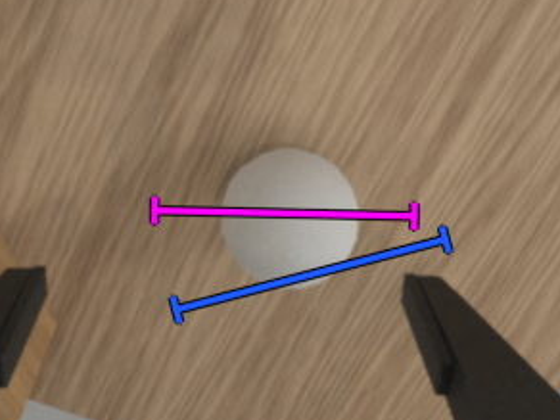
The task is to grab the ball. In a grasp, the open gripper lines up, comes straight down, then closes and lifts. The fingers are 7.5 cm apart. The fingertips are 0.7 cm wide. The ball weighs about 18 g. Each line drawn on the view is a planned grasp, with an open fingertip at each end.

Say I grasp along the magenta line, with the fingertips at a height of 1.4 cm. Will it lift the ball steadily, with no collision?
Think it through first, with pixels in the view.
Open fingertips: [154, 210] and [414, 216]
Way in: clear.
The fingers overlap it by 2.4 cm from their tips.
Width at the pads: 3.7 cm
Once gripped, the pads press on it head-on.
Weight: about 18 g
Center of mass: [289, 217], 0.2 cm horizontally from the middle of where it's gripped
The pads can hold that.
Answer: Yes
